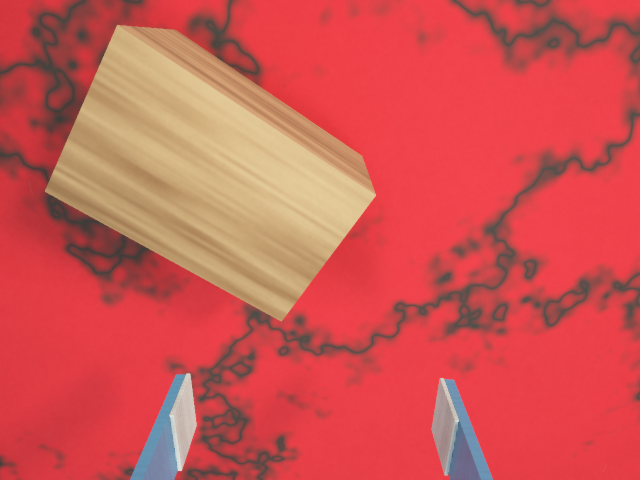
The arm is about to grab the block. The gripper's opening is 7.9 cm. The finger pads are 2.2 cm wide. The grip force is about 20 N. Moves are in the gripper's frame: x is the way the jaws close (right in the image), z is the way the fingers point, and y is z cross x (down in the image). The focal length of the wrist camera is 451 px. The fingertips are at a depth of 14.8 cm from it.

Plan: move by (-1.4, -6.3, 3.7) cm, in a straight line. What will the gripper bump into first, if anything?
The block

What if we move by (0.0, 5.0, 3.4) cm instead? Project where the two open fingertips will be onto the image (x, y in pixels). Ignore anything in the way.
(224, 431) and (403, 434)
